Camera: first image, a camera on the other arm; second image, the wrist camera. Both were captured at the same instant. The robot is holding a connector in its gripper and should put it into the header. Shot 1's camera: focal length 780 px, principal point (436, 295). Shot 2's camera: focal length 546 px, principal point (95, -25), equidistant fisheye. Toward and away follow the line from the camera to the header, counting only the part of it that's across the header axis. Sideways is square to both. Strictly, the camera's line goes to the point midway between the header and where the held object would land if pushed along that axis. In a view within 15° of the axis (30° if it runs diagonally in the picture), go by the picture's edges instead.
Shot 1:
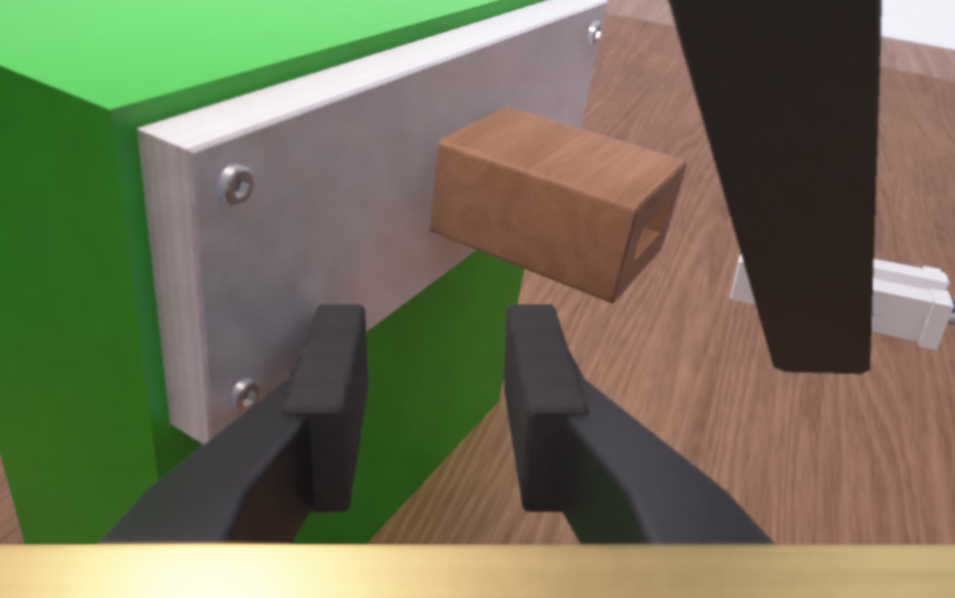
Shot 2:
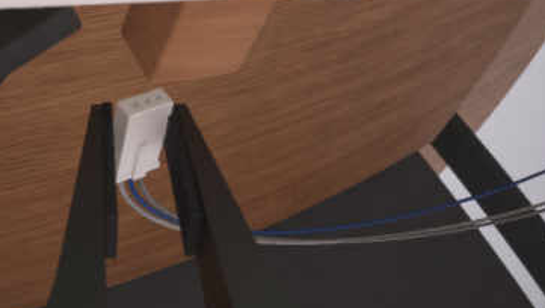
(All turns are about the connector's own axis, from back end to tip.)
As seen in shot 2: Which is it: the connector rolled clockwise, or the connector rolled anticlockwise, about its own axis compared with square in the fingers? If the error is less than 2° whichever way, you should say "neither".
anticlockwise
